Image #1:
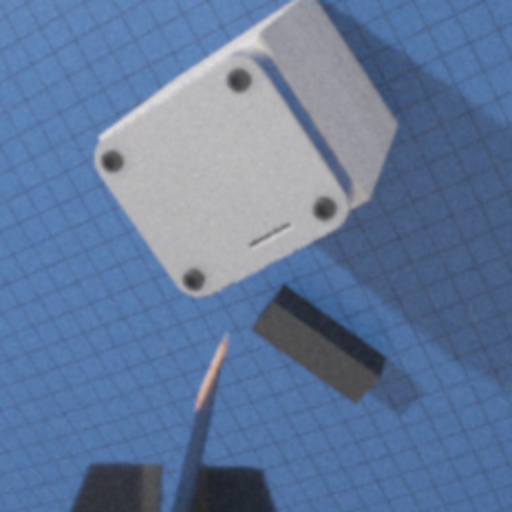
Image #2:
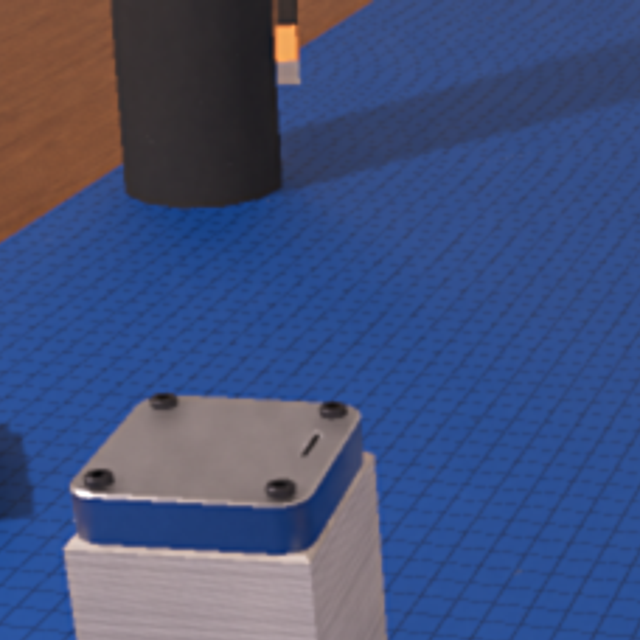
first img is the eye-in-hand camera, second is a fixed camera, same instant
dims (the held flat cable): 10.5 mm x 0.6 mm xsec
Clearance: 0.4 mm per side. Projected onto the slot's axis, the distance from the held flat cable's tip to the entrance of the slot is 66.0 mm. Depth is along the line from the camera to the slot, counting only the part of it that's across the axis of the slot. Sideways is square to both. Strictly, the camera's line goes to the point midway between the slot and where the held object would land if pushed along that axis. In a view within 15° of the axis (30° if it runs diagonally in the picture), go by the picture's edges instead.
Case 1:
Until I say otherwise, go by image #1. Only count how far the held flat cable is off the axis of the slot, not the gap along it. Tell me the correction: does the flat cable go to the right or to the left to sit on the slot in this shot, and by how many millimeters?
To the left, 3.3 millimeters

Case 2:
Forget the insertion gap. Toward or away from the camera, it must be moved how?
Away from the camera

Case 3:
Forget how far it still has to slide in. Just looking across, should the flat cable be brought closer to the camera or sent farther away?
farther away

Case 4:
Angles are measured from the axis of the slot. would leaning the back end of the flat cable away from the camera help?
yes

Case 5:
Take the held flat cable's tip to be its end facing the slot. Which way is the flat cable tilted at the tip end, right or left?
Left

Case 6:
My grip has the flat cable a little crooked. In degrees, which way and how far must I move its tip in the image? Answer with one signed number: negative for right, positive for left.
-6.3°

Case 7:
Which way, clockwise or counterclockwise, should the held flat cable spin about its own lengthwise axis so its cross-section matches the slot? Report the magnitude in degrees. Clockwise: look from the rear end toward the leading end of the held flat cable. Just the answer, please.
34.6° clockwise

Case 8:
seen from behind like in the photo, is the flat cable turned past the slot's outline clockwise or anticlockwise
anticlockwise

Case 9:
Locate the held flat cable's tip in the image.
(215, 360)

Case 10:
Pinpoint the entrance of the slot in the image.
(269, 235)

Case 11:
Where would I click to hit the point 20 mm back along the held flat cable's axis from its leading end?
(203, 411)

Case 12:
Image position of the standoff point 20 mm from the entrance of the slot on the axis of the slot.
(246, 273)

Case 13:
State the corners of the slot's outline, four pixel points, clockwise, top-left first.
(248, 244), (287, 222), (291, 227), (251, 248)

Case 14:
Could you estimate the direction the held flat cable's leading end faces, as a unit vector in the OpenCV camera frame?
[0.13, -0.11, 0.98]

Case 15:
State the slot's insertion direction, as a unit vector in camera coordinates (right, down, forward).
[0.34, -0.26, 0.90]

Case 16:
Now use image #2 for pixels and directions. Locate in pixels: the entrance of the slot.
(310, 443)

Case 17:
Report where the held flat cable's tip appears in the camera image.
(288, 84)

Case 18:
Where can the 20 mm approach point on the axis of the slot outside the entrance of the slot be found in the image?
(302, 344)

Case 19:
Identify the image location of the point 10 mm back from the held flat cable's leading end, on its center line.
(287, 26)

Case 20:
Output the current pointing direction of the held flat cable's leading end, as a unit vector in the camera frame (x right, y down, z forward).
[-0.02, 0.97, 0.24]

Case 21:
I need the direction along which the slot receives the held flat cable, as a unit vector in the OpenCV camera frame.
[-0.02, 0.87, 0.49]

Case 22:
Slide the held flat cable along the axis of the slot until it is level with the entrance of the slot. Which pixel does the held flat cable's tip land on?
(316, 423)

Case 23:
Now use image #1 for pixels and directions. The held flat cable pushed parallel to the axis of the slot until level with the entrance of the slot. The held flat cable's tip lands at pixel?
(300, 211)

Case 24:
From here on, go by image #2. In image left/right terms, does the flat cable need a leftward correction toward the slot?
Yes

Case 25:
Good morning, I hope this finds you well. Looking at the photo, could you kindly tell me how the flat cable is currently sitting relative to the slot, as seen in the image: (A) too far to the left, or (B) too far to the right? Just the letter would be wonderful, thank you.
B

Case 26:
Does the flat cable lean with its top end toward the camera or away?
away
